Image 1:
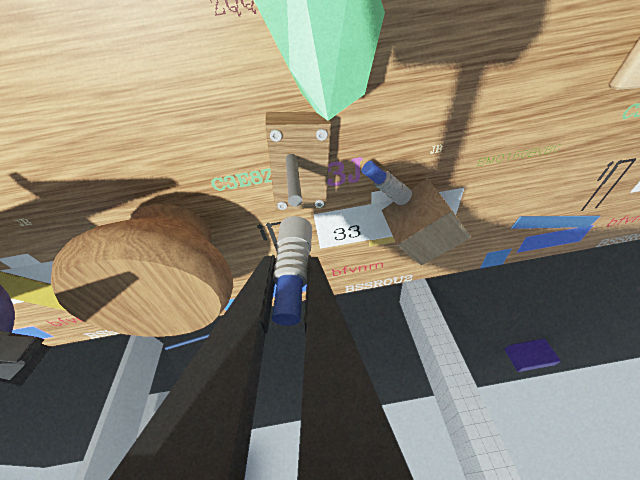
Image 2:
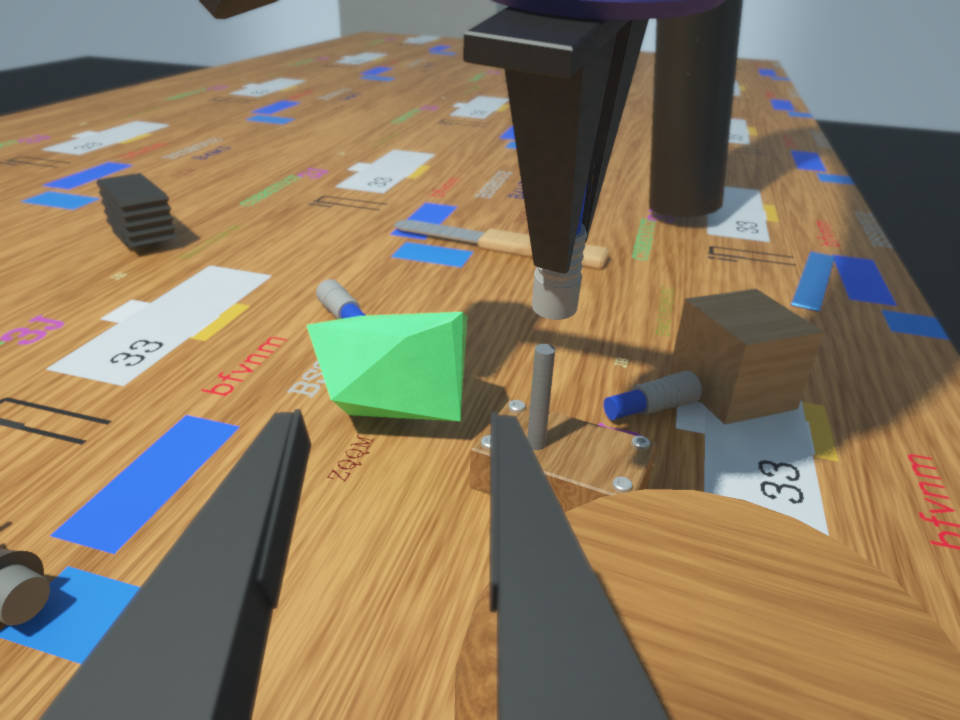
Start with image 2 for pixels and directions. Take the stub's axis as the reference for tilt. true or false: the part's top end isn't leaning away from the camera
true

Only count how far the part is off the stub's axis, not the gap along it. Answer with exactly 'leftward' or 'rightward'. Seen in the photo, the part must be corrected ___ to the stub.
leftward

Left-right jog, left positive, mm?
1.8 mm

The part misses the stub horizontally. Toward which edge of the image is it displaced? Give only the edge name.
right

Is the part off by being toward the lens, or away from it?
Toward the lens, 1.2 mm.

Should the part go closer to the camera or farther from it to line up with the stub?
Farther
